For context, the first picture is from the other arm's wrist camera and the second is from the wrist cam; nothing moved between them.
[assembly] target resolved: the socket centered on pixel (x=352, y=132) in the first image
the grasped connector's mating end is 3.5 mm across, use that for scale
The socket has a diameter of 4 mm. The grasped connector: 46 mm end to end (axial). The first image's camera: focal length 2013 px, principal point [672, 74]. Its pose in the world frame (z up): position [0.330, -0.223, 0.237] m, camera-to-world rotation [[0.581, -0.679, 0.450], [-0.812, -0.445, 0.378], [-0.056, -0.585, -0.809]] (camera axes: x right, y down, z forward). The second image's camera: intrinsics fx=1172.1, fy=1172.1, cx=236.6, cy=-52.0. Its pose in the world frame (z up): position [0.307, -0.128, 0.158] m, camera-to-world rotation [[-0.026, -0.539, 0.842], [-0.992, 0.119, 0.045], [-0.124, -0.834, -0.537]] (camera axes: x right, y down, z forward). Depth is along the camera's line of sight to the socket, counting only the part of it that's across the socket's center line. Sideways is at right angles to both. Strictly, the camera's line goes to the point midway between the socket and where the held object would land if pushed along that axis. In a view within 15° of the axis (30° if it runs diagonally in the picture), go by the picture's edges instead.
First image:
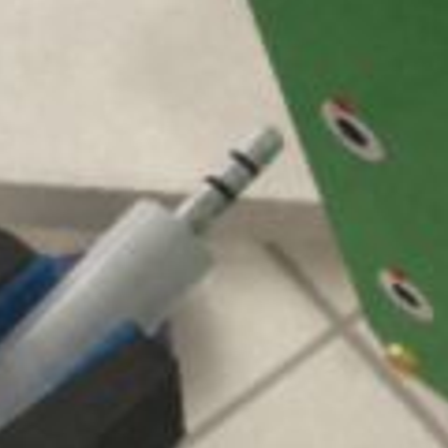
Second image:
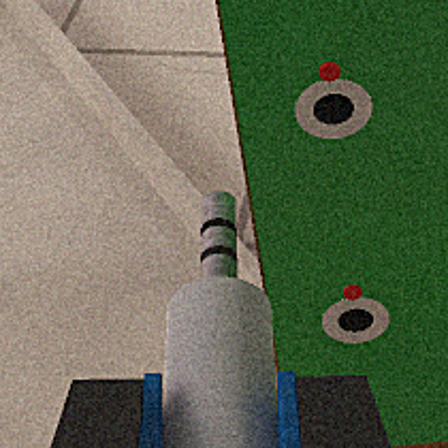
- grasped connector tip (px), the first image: [275, 132]
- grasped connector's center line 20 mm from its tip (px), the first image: [134, 279]
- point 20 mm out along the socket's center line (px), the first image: [205, 288]
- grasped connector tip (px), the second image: [218, 199]
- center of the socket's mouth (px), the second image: [333, 109]
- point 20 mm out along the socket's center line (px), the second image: [356, 268]
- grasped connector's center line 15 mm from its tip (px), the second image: [219, 320]
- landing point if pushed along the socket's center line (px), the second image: [218, 197]
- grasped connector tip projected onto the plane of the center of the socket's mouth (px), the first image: [276, 131]
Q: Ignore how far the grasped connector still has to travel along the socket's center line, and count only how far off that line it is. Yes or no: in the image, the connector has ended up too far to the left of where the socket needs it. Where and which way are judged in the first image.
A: Yes
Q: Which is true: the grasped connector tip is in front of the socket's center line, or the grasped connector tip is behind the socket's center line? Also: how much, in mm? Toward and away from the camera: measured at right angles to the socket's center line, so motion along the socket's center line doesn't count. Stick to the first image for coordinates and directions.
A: 15.1 mm behind
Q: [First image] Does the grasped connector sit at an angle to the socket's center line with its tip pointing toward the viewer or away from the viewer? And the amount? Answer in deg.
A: 1° toward
